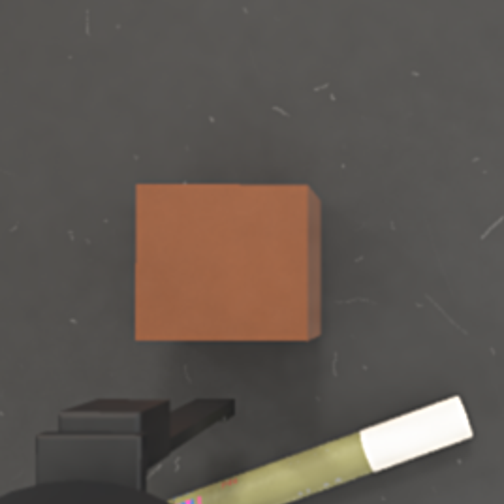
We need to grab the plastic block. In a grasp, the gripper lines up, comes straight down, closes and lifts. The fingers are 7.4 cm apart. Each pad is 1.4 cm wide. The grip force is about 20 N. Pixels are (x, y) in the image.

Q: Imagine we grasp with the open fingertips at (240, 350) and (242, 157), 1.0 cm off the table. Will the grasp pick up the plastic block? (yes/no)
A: yes
